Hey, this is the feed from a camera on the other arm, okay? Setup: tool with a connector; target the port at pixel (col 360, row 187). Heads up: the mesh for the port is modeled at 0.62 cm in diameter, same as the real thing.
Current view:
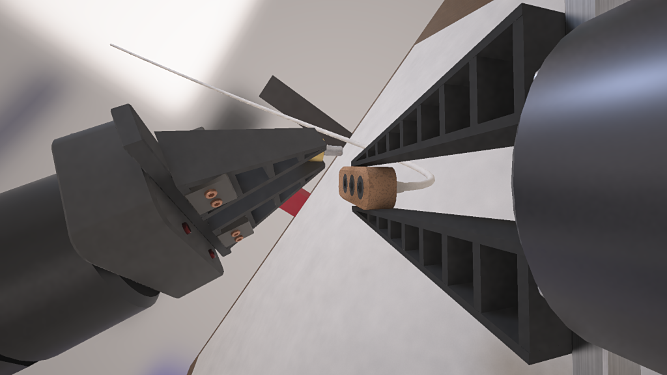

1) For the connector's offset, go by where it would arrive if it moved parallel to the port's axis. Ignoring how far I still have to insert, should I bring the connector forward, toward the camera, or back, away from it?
I should bring it forward.
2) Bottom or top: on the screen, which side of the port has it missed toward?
top
